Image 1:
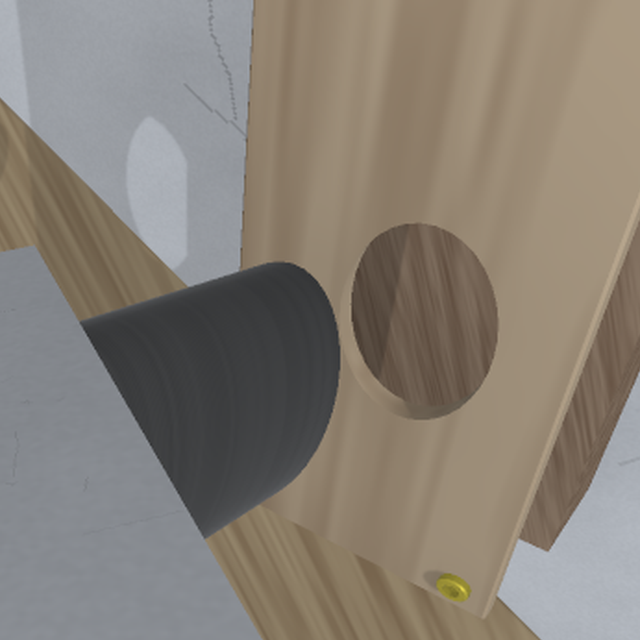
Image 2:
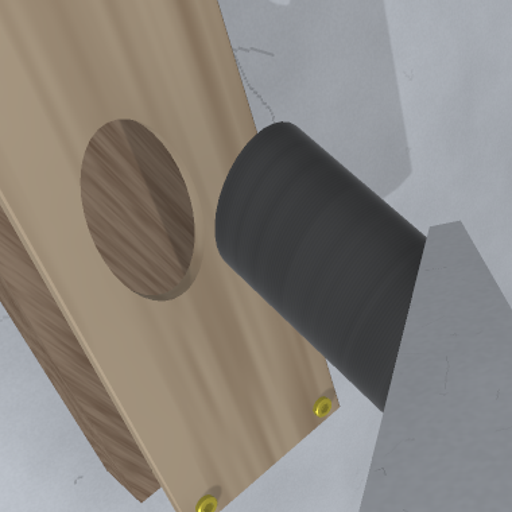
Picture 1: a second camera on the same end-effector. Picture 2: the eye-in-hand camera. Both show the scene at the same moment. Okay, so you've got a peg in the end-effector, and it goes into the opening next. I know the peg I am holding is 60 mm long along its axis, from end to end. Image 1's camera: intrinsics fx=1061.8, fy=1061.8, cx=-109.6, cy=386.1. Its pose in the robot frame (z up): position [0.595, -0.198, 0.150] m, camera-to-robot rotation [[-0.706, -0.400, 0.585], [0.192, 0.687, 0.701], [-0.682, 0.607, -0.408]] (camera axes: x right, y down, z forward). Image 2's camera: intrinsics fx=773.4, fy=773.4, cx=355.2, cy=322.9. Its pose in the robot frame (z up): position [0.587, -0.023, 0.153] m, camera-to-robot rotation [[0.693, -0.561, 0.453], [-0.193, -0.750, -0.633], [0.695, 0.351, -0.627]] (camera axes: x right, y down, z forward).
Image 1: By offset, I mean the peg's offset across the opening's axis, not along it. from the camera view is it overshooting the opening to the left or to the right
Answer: to the left
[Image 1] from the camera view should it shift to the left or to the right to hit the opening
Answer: to the right
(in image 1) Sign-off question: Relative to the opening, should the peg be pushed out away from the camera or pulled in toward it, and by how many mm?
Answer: In toward the camera, 6 mm
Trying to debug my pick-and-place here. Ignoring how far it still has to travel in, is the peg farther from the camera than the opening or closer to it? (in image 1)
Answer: Farther
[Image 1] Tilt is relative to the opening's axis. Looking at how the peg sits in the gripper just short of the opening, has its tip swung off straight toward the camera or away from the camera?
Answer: Its tip has swung 26° away from the camera.
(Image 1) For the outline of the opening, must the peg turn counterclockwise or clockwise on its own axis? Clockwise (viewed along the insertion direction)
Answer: Clockwise
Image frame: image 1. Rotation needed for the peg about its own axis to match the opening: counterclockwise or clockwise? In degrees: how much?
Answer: Clockwise, 4°
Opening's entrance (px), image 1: x=414, y=328
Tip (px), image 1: x=259, y=385
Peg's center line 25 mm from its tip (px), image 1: x=165, y=430
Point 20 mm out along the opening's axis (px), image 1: x=339, y=418
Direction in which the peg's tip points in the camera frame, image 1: [0.70, -0.22, 0.68]
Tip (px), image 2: x=263, y=201
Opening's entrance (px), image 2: x=147, y=216
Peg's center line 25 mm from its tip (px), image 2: x=372, y=300
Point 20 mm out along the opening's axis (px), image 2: x=214, y=249
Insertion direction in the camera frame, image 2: [-0.70, -0.35, 0.63]
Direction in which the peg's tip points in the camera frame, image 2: [-0.71, -0.66, 0.26]
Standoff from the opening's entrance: 19 mm
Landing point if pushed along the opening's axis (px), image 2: x=198, y=175
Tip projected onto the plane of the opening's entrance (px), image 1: x=330, y=306
